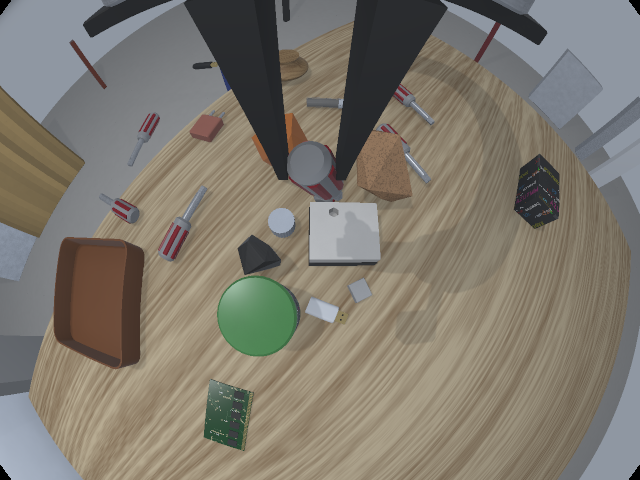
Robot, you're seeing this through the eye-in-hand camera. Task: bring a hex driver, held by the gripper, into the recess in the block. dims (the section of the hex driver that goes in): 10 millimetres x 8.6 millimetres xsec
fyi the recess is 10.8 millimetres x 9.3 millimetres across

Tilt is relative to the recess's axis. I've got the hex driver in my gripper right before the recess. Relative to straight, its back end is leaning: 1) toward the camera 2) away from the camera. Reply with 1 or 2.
1
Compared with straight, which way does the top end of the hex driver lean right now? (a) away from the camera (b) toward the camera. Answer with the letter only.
b
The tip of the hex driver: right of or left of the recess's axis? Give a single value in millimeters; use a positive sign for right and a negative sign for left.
-0.2
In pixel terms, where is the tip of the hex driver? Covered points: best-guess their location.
(337, 195)
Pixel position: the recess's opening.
(333, 212)
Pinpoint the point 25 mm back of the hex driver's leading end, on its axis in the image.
(332, 190)
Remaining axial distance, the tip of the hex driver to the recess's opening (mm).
Can't tell exactly from this far: about 36 to 61 mm. A closer look would help.
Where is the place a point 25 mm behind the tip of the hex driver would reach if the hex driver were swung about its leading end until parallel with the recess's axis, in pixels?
(341, 181)
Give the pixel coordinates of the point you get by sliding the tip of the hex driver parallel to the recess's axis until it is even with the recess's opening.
(333, 212)
